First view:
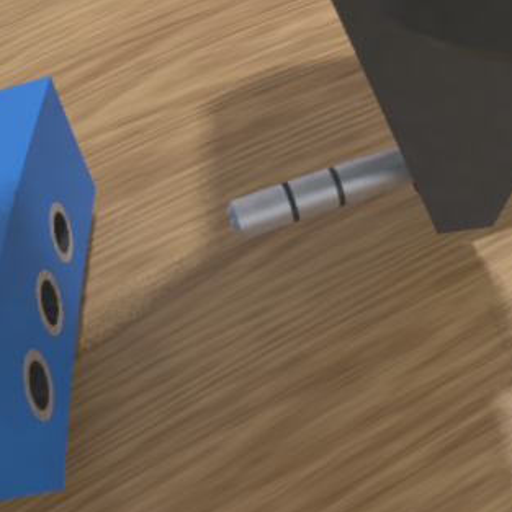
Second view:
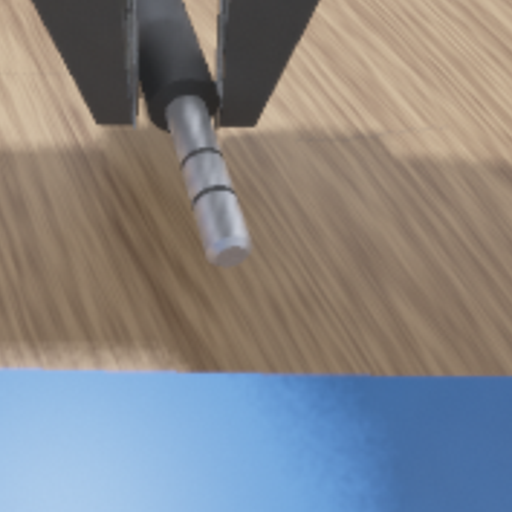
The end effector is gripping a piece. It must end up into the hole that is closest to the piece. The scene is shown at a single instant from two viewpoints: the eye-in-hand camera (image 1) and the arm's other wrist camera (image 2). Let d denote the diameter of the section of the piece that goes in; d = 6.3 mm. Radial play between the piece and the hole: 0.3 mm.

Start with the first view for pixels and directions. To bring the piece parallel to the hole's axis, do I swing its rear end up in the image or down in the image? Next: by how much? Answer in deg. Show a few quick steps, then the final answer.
Tip at x=231, y=222
20 mm back along its center line: x=353, y=181
If it were straight, that would be at x=360, y=200
The difference has a component of 20.4 px up in the image
At about 6.39 px/mm, that's 20.4 / 6.39 = 3.2 mm
Its rear end leans asin(3.2 / 20) = 9° that way, so its tip points down in the image
So: 9 degrees down

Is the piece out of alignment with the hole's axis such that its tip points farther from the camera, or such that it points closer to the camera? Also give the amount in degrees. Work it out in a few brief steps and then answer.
If it were straight, the piece would be seen about 83° from end-on
It's seen about 91° from end-on
Its rear end leans 91 - 83 = 8° farther from the camera, so its tip points closer to the camera
So: 8 degrees closer

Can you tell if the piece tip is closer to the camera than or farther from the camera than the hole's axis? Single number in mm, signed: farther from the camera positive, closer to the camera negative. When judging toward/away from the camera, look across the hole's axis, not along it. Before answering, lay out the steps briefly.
The first view: tip at x=231, y=222, hole at x=61, y=232
The second view: tip at x=231, y=256, hole at x=203, y=443
Let g be the gap along the axis, d the offset away from the first view's camera, and s the offset downward in the first view
s ≈ 3.9 mm
In the first view it looks 25.7 mm out along the axis: 0.94 g + 0.34 d - 0.01 s = 25.7
In the second view it looks 3.6 mm across the axis (right is positive): -0.77 d + 0.64 s = 3.6
Solving: g = 27.9 mm, d = -1.4 mm
So: -1.4
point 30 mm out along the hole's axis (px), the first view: x=242, y=194
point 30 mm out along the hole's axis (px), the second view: x=204, y=233
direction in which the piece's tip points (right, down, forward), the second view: [0.20, 0.84, -0.51]
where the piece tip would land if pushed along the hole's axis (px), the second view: x=235, y=451
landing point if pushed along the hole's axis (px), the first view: x=63, y=257

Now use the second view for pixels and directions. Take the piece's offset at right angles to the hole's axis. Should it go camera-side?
Yes.

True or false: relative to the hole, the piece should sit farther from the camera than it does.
False
